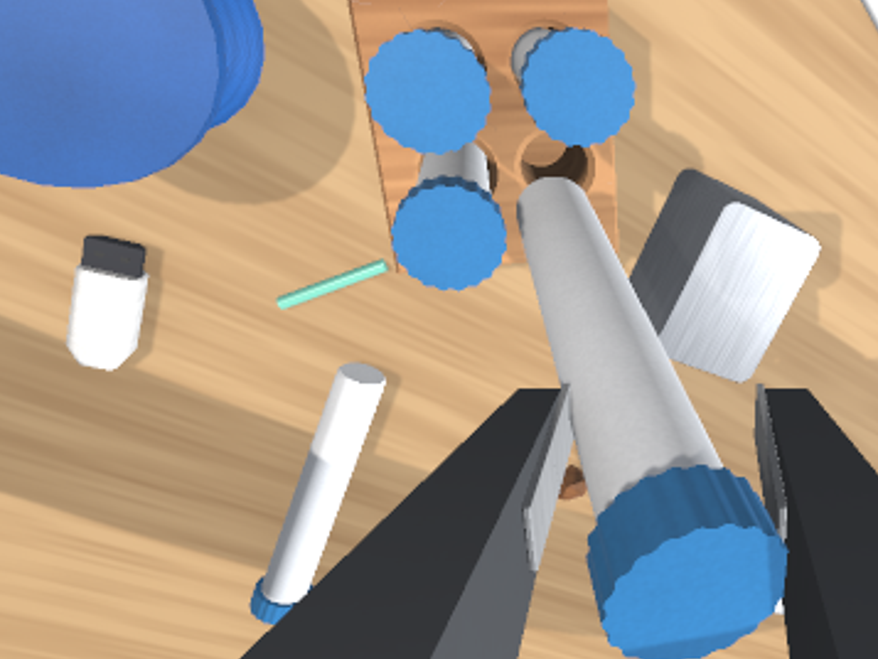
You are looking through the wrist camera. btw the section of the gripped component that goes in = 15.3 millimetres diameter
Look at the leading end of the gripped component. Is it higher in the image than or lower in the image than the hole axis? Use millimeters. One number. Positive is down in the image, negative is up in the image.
2
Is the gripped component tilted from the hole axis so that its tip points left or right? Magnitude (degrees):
left, 1°
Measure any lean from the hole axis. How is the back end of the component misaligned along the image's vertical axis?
Tilted down
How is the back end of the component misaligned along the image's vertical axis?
Tilted down
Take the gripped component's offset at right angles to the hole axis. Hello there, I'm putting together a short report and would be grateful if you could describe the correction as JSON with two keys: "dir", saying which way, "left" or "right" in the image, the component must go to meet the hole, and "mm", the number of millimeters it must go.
{"dir": "right", "mm": 4}
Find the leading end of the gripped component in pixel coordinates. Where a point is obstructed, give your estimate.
[552, 210]
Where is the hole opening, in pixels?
[555, 167]
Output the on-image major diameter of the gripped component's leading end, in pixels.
66 px
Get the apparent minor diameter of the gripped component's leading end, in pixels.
61 px
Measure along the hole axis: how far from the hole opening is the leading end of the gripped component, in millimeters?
Unclear from nearly end-on: roughly 19 to 39 mm. A look from the side would help.
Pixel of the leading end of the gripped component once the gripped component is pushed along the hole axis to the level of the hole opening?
[538, 176]
